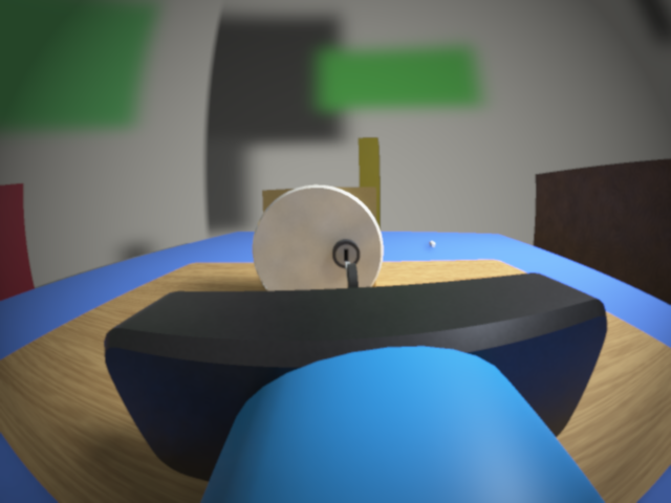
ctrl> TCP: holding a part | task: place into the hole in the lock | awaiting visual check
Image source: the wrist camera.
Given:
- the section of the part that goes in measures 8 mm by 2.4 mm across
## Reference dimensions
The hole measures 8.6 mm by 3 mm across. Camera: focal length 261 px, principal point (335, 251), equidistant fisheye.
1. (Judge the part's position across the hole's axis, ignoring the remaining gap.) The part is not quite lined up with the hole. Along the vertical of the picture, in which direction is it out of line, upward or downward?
Downward
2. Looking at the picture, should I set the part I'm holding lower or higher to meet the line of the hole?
higher
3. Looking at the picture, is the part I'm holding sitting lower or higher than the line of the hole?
lower
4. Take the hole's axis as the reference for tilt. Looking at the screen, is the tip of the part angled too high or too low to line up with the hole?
Too low
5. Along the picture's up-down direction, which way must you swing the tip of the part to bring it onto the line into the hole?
Upward
